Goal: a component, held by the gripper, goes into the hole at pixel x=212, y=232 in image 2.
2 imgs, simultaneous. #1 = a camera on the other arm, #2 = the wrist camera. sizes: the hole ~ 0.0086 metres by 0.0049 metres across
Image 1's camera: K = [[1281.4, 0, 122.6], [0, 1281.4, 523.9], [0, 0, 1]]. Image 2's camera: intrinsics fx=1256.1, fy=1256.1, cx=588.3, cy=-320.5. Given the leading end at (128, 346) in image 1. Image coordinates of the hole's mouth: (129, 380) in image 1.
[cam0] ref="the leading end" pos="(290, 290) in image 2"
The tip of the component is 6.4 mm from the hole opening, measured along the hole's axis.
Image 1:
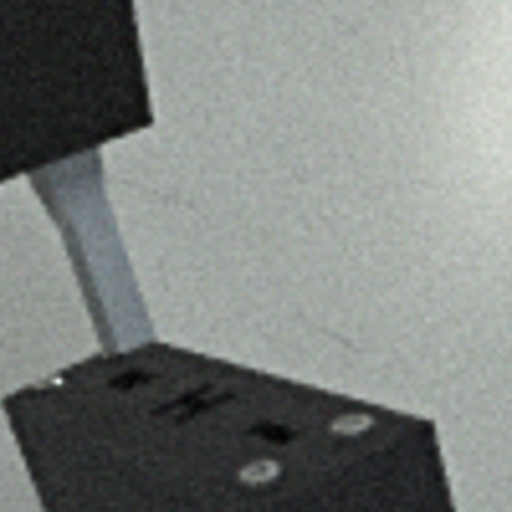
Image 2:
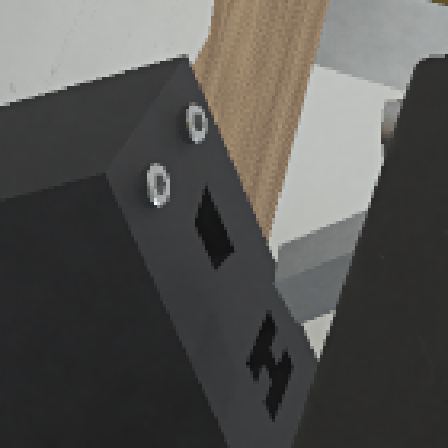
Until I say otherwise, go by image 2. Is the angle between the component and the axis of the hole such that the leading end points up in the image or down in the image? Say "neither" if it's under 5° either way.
Down

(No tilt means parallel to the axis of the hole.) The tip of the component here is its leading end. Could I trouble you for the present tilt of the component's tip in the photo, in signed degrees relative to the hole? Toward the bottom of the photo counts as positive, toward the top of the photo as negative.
+7.0°

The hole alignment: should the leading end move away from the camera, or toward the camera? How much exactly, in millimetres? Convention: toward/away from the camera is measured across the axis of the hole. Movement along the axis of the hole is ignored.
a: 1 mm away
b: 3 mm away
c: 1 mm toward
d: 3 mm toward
d

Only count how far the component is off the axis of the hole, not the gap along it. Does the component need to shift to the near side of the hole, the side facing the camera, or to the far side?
near

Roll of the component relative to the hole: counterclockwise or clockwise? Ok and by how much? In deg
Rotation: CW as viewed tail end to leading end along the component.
Clockwise, 0.3°

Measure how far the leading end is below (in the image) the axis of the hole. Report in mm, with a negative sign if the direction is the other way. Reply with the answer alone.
7

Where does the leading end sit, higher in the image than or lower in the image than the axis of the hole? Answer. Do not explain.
Lower
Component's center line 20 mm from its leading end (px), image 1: (68, 178)
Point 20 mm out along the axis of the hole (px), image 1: (76, 226)
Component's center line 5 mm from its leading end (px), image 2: (332, 273)
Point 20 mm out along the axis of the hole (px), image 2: (389, 186)
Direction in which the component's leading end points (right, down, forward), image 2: [-0.91, 0.41, 0.11]
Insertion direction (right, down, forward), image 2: [-0.95, 0.29, 0.12]
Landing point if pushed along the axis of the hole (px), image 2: (234, 304)
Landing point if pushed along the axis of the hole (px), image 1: (145, 396)

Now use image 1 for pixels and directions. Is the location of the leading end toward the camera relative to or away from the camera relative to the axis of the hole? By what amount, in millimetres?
Toward, 8 mm

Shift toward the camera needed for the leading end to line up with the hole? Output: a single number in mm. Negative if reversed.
-8
